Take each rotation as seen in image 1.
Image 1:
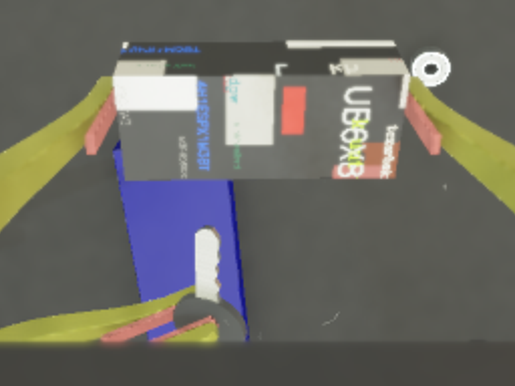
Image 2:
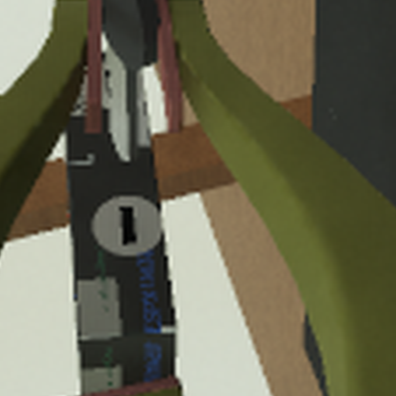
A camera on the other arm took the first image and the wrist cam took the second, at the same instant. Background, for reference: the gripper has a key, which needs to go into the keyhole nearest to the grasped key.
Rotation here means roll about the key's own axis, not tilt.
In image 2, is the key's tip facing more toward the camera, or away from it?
Away
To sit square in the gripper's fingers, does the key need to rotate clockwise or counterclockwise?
Counterclockwise
